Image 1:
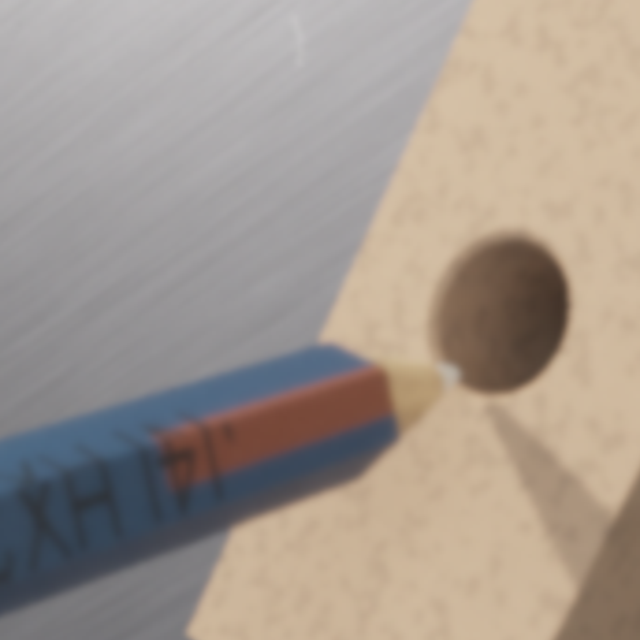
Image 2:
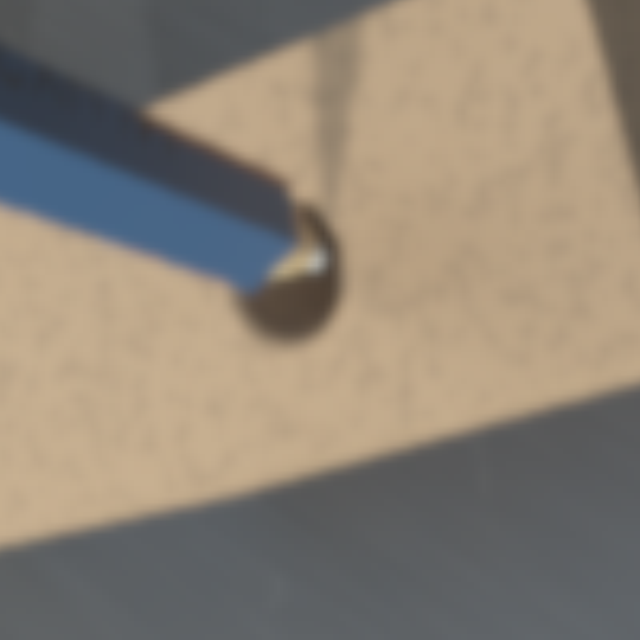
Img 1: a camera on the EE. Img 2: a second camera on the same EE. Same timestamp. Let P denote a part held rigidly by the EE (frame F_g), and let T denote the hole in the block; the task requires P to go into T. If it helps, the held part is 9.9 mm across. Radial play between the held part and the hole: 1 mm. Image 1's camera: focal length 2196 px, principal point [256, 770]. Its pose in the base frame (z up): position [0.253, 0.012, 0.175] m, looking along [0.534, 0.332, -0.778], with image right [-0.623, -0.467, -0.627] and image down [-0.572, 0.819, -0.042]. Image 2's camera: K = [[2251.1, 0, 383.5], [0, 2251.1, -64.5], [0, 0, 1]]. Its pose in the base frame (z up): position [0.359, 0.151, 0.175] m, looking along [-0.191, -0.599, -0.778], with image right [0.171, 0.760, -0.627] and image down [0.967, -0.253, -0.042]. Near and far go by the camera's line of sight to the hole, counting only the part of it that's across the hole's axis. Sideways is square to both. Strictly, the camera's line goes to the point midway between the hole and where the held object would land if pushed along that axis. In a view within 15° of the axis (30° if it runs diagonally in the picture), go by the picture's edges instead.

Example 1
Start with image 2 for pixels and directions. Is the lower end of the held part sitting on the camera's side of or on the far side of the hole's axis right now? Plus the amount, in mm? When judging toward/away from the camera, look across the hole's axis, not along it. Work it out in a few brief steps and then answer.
Image 2: leading end at [317, 257], hole at [282, 268]
Image 1: leading end at [453, 374], hole at [498, 316]
Let g be the gap along the axis, d the offset away from image 2's camera, and s the offset downward in image 2
s ≈ -0.6 mm
In image 2 it looks -2.8 mm out along the axis: 0.66 g + 0.75 d = -2.8
In image 1 it looks 5.1 mm across the axis (down is positive): -0.96 d - 0.27 s = 5.1
Solving: g = 1.6 mm, d = -5.1 mm
So: camera's side, 5.1 mm
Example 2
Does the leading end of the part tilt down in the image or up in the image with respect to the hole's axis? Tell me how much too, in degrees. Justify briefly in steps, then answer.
Leading end at [317, 257]
30 mm back along its center line: [136, 184]
If it were straight, that would be at [32, 287]
The difference has a component of 90.9 px up in the image
At about 14.91 px/mm, that's 90.9 / 14.91 = 6.1 mm
Its back end leans asin(6.1 / 30) = 12° that way, so its leading end points down in the image
So: down, 12°
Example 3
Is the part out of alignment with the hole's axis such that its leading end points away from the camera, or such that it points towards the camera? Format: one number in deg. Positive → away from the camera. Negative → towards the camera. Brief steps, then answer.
Leading end at [317, 257]
30 mm back along its center line: [136, 184]
If it were straight, that would be at [32, 287]
The difference has a component of 91.5 px towards the camera
At about 10.3 px/mm, that's 91.5 / 10.3 = 8.9 mm
Its back end leans asin(8.9 / 30) = 17° that way, so its leading end points away from the camera
So: 17
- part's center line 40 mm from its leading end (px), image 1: [92, 496]
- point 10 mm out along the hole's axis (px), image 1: [422, 287]
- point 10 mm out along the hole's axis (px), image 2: [196, 278]
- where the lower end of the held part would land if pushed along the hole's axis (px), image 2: [330, 256]
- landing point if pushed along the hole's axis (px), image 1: [465, 378]
